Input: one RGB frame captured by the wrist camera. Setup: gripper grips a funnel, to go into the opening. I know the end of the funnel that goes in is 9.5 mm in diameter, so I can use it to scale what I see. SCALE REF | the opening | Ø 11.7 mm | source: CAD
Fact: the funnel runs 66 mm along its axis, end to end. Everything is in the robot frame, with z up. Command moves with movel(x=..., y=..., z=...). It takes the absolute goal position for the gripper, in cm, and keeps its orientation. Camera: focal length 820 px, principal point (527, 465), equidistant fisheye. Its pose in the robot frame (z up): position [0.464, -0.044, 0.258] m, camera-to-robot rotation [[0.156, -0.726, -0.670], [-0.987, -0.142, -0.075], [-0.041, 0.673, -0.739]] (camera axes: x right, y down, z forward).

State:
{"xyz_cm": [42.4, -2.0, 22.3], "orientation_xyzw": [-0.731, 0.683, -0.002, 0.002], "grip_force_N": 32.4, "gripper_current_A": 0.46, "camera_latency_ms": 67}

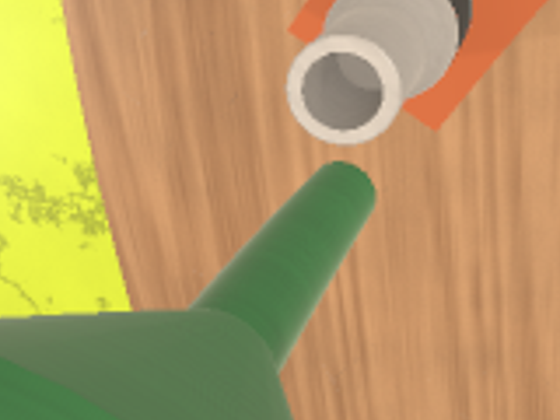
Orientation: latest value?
[-0.731, 0.683, -0.002, 0.002]
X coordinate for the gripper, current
42.4 cm
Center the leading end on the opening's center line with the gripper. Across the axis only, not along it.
movel(x=42.6, y=-1.3, z=22.3)
